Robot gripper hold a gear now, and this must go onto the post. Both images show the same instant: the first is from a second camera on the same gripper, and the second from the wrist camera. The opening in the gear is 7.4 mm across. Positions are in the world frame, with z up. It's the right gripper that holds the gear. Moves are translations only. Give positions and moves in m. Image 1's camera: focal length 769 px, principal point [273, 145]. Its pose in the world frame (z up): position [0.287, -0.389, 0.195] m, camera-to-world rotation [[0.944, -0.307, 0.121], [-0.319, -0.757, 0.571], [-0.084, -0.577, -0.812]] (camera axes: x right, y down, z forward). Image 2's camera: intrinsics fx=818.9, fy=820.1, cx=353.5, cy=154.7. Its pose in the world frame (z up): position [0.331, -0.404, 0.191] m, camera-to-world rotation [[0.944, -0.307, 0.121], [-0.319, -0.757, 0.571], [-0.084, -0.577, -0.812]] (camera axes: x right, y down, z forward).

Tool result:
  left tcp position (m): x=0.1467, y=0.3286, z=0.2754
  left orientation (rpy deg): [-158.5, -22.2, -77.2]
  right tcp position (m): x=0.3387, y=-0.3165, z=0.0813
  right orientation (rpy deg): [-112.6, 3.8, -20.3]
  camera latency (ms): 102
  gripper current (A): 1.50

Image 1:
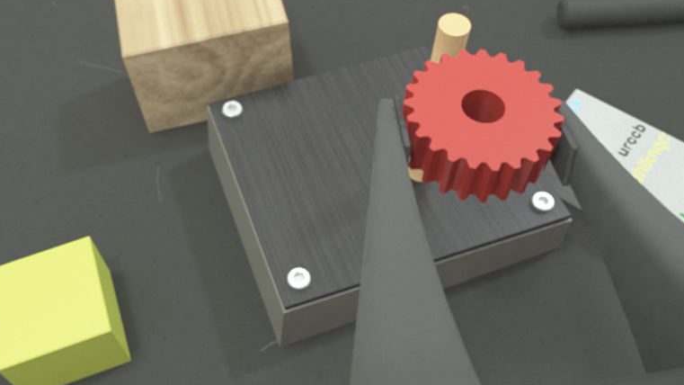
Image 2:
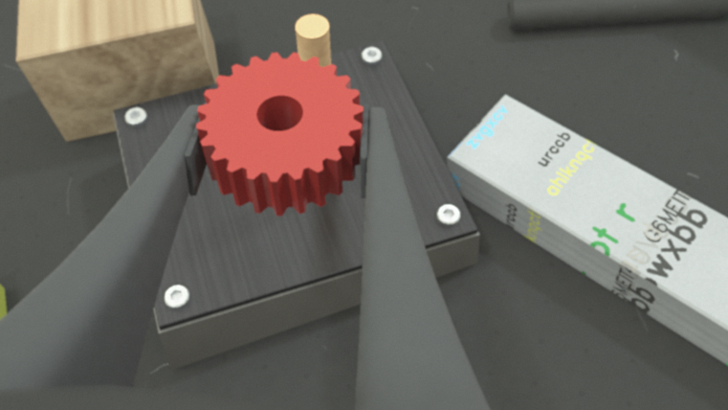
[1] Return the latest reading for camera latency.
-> 102 ms
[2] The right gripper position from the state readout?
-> x=0.3387, y=-0.3165, z=0.0813
